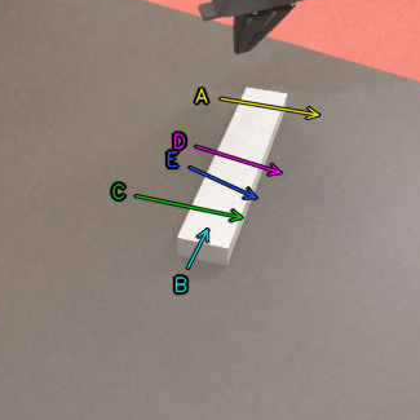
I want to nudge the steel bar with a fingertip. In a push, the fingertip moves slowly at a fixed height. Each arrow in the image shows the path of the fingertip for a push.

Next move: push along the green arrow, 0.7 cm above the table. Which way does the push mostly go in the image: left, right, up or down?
right

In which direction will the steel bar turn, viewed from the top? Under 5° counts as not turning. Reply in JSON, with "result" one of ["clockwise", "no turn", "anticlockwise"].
{"result": "anticlockwise"}
